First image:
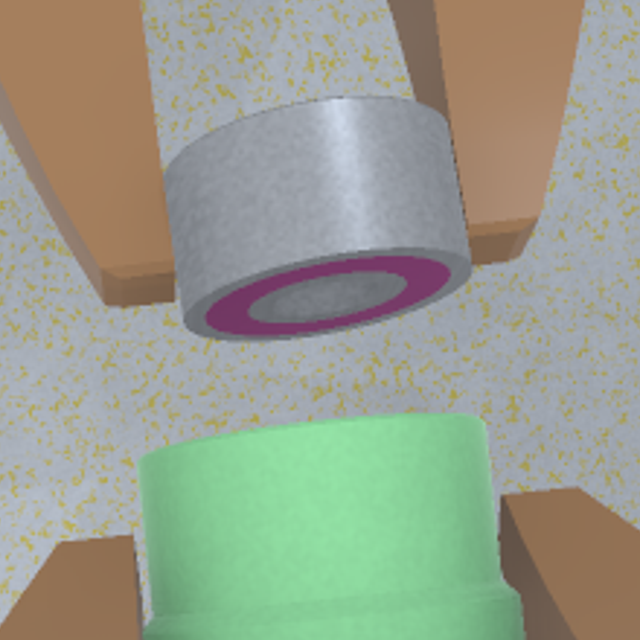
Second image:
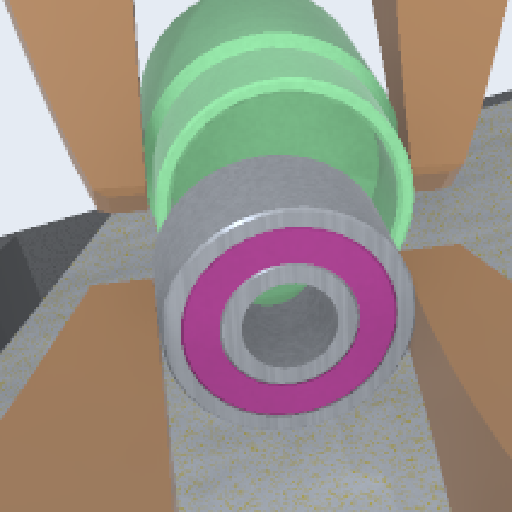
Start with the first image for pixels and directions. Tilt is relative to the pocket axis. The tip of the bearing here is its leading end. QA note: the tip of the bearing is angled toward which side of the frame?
Right
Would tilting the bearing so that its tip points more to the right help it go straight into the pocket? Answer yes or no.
no
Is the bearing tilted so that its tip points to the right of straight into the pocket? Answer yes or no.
yes
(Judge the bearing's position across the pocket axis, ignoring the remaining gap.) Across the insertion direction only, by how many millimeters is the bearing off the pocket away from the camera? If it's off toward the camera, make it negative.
+2 mm
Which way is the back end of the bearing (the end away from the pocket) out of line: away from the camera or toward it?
Away from the camera
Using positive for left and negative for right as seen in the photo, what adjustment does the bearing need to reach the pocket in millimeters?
+3 mm
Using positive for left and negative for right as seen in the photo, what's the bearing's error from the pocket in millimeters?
-3 mm
